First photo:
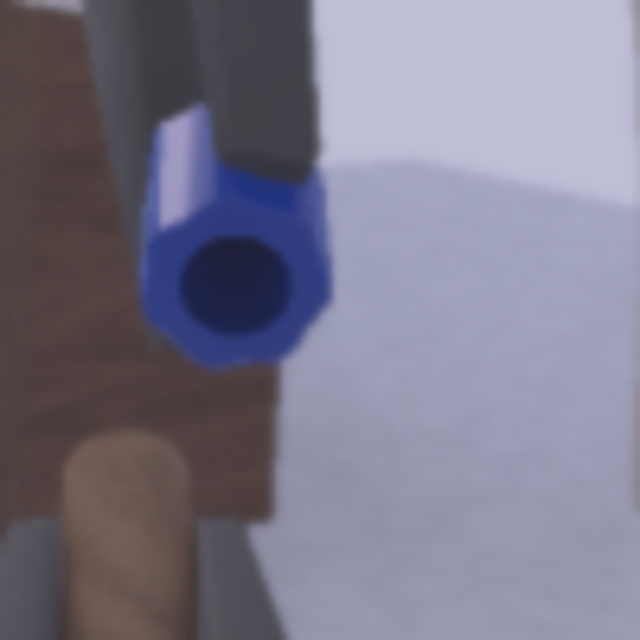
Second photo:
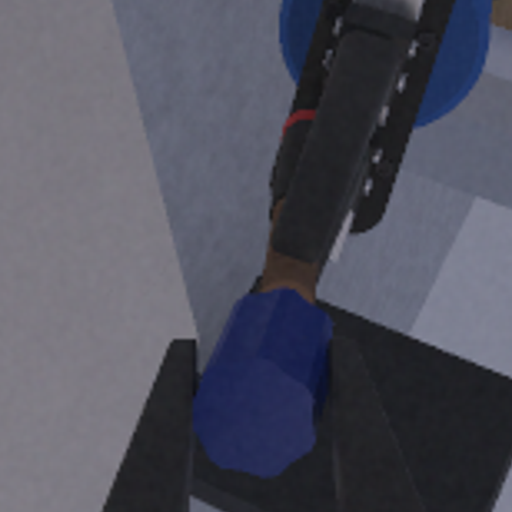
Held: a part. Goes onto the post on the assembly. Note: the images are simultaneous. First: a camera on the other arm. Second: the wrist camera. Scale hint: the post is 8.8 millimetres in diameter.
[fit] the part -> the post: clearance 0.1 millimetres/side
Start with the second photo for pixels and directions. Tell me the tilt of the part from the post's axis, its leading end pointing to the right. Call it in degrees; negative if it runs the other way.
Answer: 5
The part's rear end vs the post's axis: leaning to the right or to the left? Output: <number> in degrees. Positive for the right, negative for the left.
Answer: -5
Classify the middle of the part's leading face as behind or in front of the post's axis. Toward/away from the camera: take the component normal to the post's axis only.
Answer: in front
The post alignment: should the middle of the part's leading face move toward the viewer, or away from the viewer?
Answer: away
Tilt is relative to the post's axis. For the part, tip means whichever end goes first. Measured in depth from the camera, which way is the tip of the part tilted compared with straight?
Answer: Away from the camera
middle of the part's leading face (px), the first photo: [235, 286]
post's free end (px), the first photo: [126, 481]
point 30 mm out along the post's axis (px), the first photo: [123, 252]
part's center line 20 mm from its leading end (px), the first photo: [233, 181]
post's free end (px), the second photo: [285, 305]
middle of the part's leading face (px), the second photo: [279, 340]
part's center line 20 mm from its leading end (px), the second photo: [254, 412]
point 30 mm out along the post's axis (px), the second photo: [272, 409]
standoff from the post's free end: 28 mm
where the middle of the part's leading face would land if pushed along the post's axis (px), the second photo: [290, 252]
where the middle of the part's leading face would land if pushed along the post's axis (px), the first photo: [253, 500]
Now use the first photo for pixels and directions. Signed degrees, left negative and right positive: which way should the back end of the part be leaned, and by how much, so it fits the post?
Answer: -2°
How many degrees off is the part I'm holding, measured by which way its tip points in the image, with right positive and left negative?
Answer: -2°
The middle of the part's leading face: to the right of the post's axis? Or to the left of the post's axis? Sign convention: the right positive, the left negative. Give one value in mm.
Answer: 9
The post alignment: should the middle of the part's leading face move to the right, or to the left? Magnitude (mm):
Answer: left, 9 mm
